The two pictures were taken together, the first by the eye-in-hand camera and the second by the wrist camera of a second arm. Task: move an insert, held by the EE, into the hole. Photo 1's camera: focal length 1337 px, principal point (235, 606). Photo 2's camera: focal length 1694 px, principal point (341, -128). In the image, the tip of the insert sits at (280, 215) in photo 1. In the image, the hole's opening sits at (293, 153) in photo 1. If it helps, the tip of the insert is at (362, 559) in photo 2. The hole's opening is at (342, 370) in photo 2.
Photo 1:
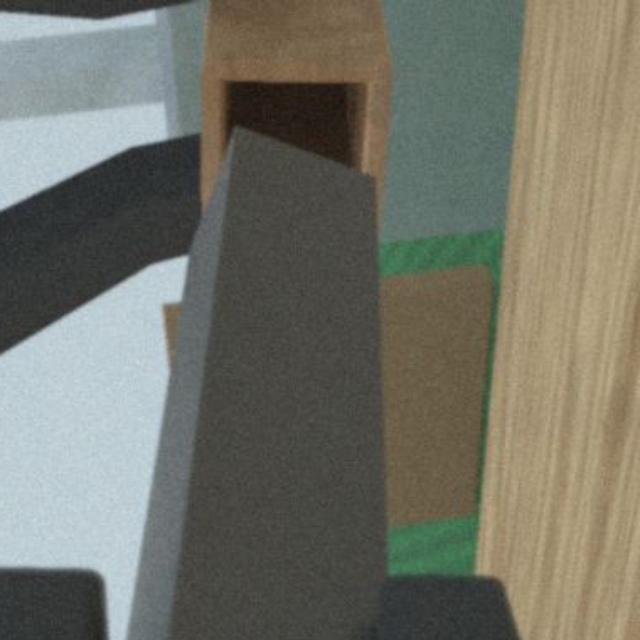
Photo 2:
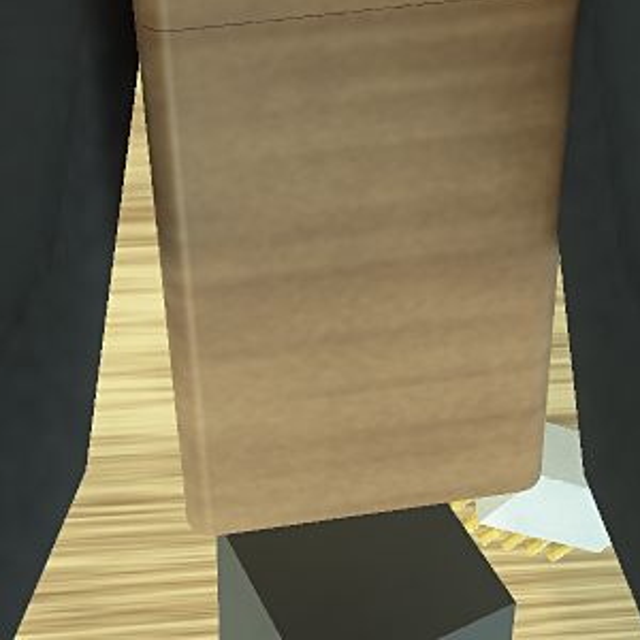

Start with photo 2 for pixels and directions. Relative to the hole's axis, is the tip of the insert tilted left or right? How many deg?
2° right
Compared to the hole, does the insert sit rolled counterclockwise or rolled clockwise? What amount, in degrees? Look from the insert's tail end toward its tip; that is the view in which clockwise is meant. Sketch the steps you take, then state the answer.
Across its tip, its midline runs from (262, 603) to (457, 517)
Matched to the hole, that would run from (252, 572) to (470, 546)
So it's rolled about 19° clockwise
Final answer: 19° clockwise
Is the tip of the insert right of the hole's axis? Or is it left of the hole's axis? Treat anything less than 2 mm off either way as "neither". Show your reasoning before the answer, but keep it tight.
Tip at (362, 559), hole at (342, 370)
Gap along the axis ≈ 18.6 mm
Pushed straight in, it lands at (360, 390)
Its miss has a component of 18.2 px right
Scale that way ≈ 14.9 px/mm
Offset = 18.2 / 14.9 = 1.2 mm
Final answer: neither
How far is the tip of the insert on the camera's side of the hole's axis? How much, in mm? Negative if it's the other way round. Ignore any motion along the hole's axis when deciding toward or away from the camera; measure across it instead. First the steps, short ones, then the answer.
Photo 2: tip at (362, 559), hole at (342, 370)
Photo 1: tip at (280, 215), hole at (293, 153)
Let g be the gap along the axis, d the offset away from photo 2's camera, and s the offset to the right in photo 2
s ≈ 1.2 mm
In photo 2 it looks 13.2 mm out along the axis: 0.64 g - 0.77 d + 0.01 s = 13.2
In photo 1 it looks -1.8 mm across the axis (right is positive): 1.0 d - 0.07 s = -1.8
Solving: g = 18.5 mm, d = -1.7 mm
Final answer: 1.7
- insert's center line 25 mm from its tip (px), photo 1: (271, 342)
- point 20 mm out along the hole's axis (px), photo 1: (296, 230)
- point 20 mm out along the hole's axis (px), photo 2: (345, 550)
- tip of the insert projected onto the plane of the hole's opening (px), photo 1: (278, 145)
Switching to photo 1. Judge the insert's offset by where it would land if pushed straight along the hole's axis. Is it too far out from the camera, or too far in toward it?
Too far in toward the camera, 1.1 mm.
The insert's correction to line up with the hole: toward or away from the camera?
Away
